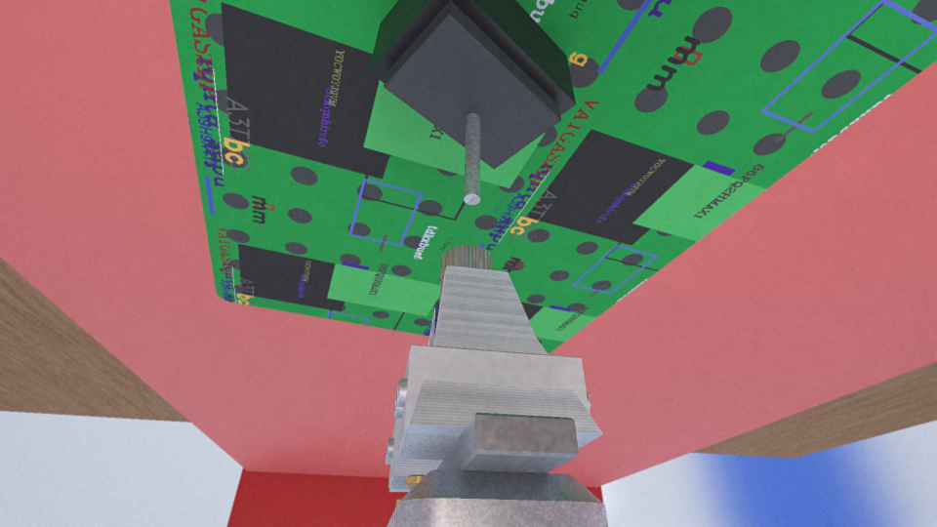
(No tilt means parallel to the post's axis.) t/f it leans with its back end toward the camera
true

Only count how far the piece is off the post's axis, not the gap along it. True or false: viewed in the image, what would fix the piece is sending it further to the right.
True

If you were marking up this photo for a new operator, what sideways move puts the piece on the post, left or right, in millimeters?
Right, 1.5 mm
